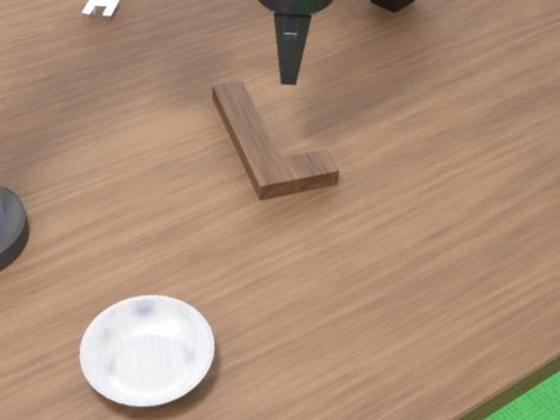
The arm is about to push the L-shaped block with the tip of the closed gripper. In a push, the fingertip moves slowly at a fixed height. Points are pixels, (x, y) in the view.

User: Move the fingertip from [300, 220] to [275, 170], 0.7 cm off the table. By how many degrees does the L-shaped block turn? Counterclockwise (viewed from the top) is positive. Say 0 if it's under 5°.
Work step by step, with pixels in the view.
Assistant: In the view, it goes mostly up.
The center of mass is at [262, 143].
The push's line passes through the center of mass.
Pushing up, through the center of mass, slides it with almost no turn.
Answer: 0
